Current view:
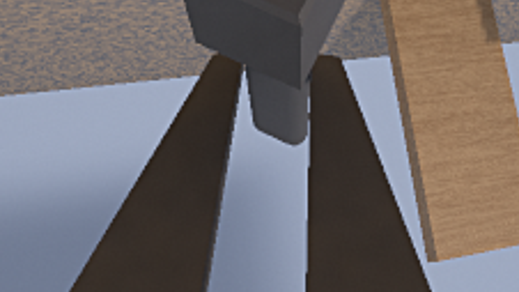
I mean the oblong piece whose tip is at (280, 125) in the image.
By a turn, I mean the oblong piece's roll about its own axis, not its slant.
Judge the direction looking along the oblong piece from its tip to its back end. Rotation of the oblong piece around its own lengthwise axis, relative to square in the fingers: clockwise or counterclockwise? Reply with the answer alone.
counterclockwise

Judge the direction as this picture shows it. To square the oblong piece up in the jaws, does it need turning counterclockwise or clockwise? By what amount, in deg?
24° counterclockwise

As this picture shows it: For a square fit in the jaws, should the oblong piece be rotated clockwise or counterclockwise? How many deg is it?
24° counterclockwise

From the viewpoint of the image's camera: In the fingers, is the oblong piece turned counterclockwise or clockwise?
clockwise

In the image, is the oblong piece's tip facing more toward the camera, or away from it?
away
